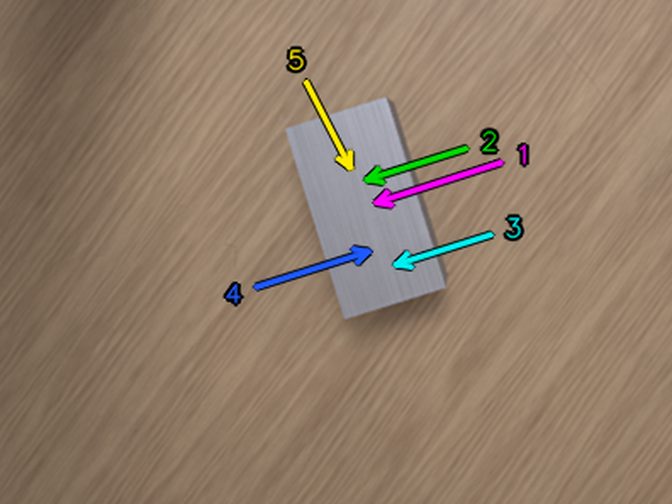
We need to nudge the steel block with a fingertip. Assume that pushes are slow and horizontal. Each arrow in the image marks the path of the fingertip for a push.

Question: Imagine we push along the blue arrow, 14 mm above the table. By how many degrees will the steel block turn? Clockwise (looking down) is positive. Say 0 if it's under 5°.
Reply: -26
